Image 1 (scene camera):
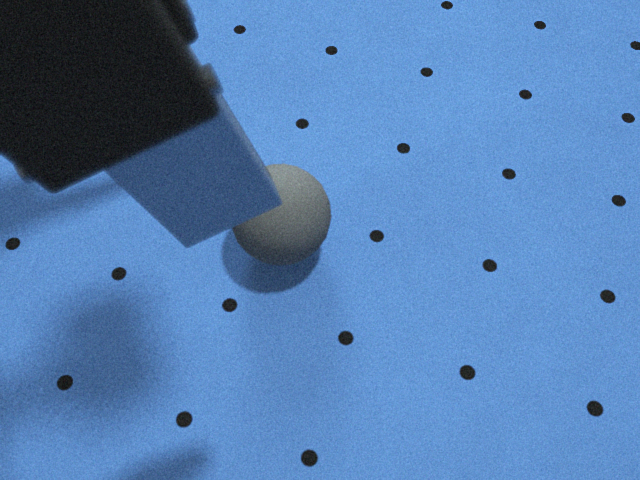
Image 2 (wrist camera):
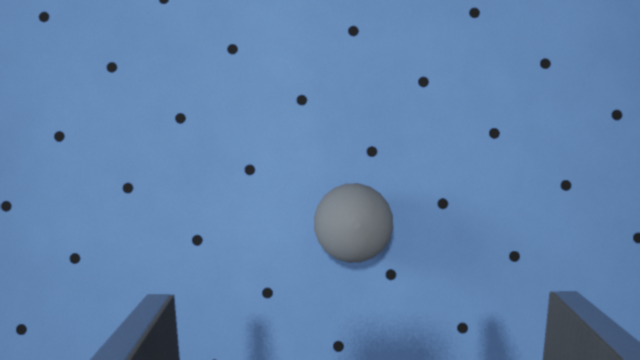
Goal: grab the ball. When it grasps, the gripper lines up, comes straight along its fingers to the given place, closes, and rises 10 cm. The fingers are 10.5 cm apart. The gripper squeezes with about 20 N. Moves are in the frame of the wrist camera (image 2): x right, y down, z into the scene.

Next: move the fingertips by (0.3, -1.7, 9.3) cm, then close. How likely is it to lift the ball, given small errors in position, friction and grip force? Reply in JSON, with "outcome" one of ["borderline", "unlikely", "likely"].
{"outcome": "likely"}

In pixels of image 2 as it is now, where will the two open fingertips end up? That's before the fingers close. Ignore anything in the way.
(241, 235) and (461, 233)
